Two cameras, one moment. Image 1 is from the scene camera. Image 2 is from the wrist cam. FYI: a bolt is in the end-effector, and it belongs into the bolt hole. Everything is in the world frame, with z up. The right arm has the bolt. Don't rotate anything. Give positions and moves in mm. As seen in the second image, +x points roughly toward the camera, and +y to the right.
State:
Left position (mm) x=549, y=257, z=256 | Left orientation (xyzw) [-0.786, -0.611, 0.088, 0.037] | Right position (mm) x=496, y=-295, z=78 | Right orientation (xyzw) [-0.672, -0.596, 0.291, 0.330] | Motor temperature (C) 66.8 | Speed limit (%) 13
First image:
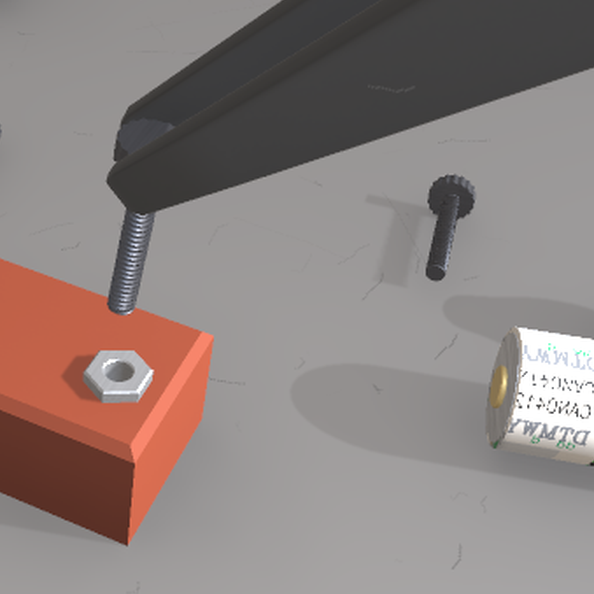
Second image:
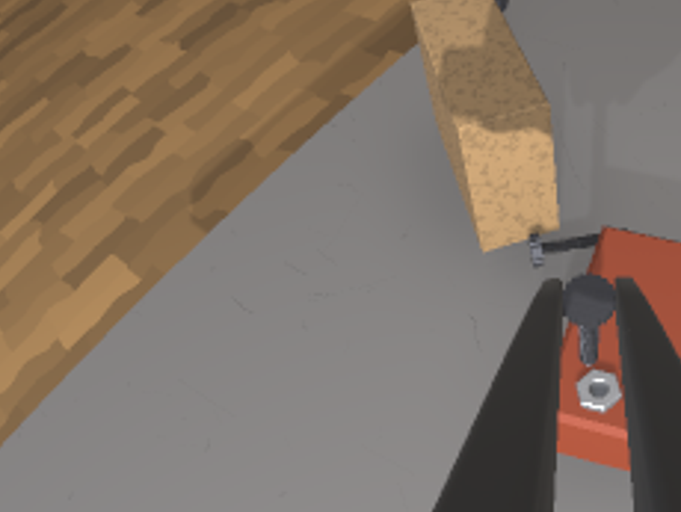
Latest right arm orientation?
[-0.672, -0.596, 0.291, 0.330]
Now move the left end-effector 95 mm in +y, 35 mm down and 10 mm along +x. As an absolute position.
x=559, y=352, z=221
